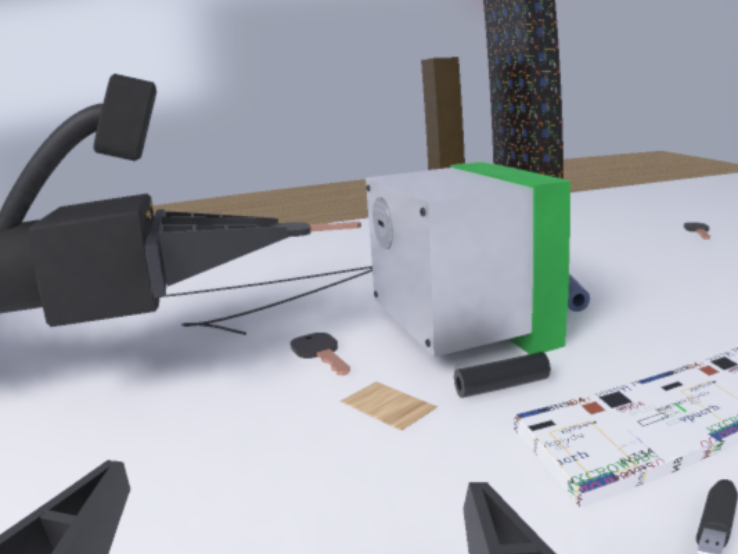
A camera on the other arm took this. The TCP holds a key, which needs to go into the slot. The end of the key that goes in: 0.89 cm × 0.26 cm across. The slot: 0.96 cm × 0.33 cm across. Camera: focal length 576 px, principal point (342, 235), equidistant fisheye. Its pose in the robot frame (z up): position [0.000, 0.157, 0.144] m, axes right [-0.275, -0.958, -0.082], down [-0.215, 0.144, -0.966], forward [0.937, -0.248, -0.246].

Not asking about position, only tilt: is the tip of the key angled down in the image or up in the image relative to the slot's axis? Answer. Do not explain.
down
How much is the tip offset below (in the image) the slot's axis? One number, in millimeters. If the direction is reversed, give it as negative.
-1
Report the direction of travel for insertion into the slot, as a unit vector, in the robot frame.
[0.00, -1.00, 0.00]
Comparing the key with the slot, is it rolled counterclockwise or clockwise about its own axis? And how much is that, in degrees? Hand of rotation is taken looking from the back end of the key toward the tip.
Unclear from this view: somewhere between 20.0° clockwise and 21.0° counterclockwise. I'd look again from closer, or from another side.
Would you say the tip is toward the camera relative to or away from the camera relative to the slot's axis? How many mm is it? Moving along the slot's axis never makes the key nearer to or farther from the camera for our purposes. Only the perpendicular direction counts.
Unclear from this view: probably between 1 mm toward and 10 mm away. I'd look again from closer, or from another side.
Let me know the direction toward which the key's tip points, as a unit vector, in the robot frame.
[-0.05, -1.00, -0.06]
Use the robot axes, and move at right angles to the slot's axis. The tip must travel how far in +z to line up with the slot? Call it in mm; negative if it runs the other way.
0
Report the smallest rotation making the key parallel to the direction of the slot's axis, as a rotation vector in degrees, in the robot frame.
[-4, 0, 3]
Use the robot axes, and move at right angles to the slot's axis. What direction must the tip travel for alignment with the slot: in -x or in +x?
-x
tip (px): (360, 224)
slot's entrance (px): (381, 223)
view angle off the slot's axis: 71.6°
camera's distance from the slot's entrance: 32.6 cm
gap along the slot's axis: 11 mm
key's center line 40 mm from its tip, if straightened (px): (291, 234)
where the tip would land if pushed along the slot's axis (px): (379, 221)
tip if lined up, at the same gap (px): (362, 226)
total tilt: 4.8°
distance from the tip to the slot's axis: 3 mm
